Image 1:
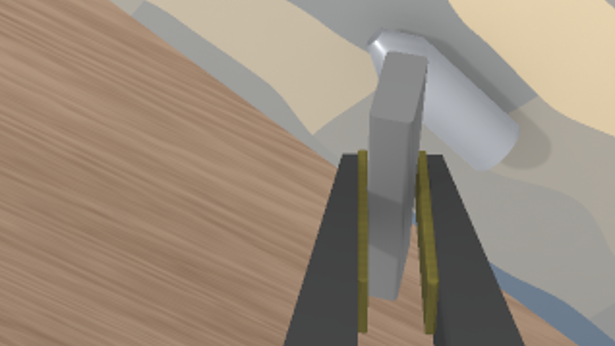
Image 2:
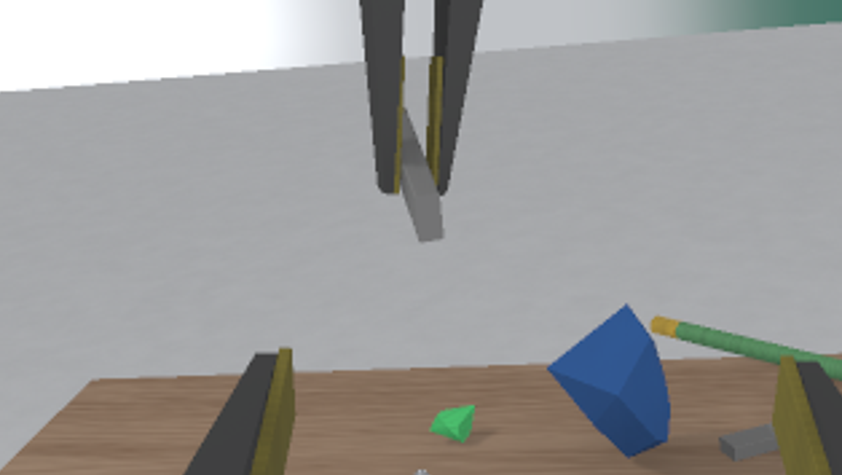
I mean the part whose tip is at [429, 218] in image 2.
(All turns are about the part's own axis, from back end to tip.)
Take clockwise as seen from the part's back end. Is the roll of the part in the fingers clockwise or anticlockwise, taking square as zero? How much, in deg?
12° clockwise
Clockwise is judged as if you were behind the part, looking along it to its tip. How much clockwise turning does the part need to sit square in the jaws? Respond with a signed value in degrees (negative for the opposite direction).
-12
